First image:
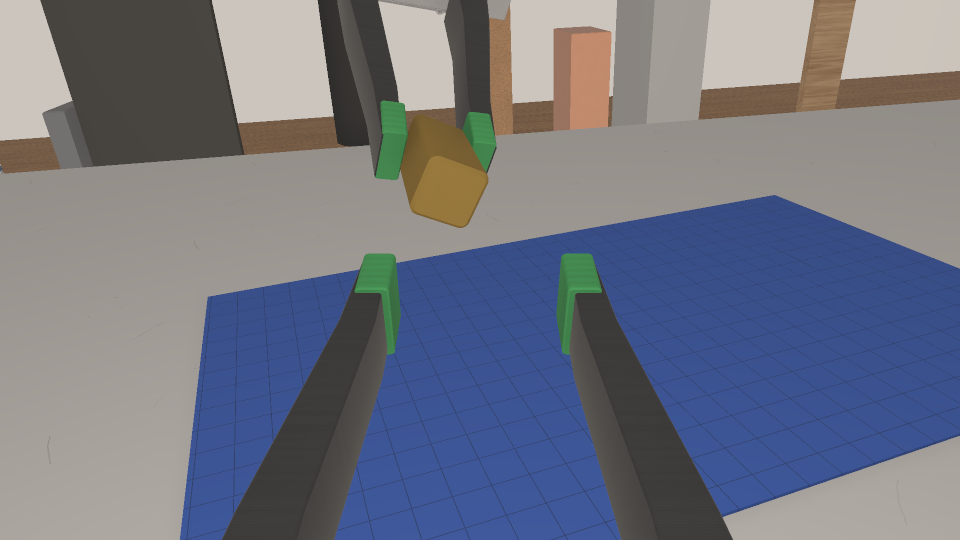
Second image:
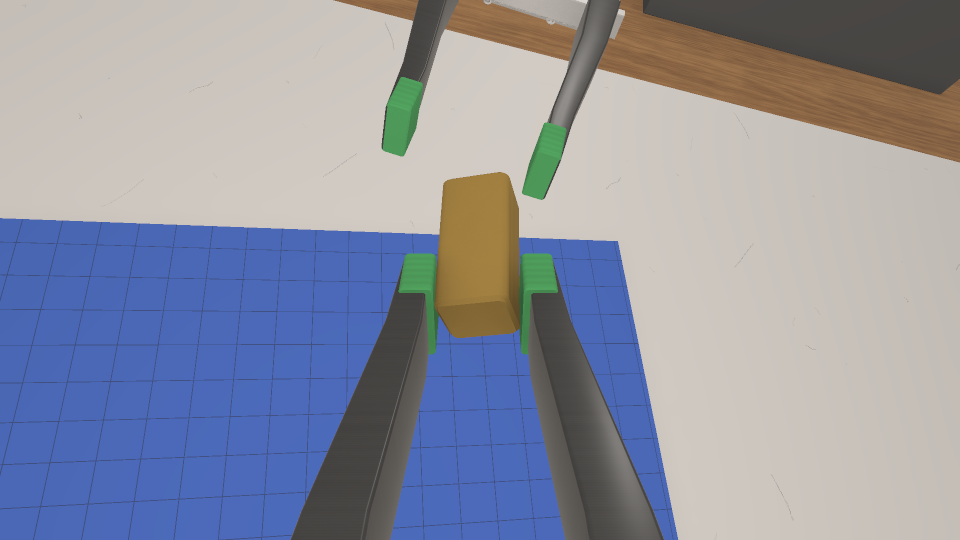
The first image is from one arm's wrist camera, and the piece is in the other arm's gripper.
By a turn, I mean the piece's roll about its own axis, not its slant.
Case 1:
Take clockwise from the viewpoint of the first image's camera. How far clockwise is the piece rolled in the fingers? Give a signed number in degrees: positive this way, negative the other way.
14

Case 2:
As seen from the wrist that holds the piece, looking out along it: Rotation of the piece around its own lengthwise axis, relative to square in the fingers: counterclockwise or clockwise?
Counterclockwise

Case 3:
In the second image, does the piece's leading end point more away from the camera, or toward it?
Away

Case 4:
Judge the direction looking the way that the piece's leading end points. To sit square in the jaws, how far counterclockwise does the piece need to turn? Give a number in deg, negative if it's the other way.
-14
